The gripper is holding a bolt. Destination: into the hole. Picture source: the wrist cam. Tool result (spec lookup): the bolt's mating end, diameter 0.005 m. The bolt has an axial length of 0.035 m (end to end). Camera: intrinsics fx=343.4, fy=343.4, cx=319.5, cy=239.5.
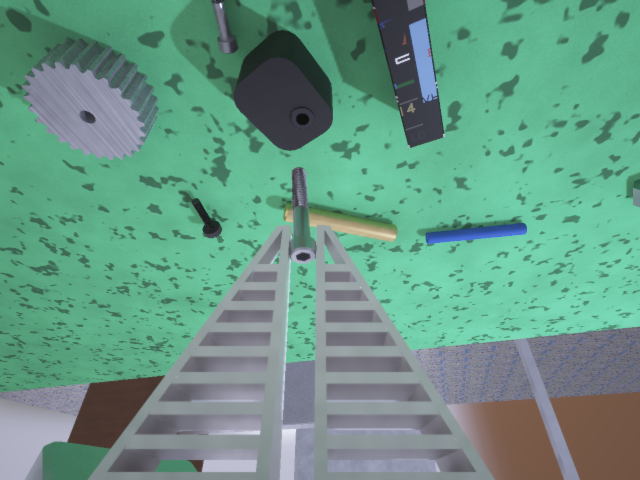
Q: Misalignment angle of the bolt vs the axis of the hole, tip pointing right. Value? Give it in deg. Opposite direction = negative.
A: -4

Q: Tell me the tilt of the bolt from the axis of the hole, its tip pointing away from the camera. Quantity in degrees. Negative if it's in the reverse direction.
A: 1

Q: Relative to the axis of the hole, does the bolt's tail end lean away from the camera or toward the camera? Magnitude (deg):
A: toward, 1 degree

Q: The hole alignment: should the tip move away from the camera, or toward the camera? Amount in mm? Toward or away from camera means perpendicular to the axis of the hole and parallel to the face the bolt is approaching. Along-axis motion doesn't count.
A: away, 3 mm

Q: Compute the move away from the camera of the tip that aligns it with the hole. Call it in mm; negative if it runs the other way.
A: 3
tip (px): (298, 172)
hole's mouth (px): (302, 119)
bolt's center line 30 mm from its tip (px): (302, 241)
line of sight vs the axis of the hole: 33 degrees
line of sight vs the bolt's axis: 41 degrees
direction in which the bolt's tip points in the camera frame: [-0.08, -0.79, 0.61]
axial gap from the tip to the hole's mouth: 37 mm
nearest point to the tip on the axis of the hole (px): (299, 179)
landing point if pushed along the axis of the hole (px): (302, 111)
